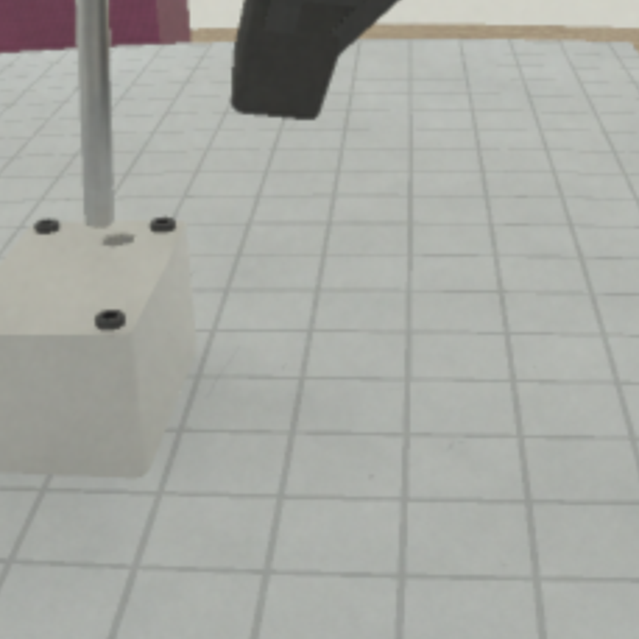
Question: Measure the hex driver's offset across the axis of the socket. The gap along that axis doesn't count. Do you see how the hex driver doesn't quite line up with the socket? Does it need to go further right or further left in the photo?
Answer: It needs to go further right.

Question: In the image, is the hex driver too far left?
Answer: Yes

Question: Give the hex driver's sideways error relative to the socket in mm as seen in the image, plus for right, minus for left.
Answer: -3.9 mm

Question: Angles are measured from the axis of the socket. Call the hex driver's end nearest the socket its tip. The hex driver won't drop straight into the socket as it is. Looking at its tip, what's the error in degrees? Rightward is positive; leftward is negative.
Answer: -4.2°
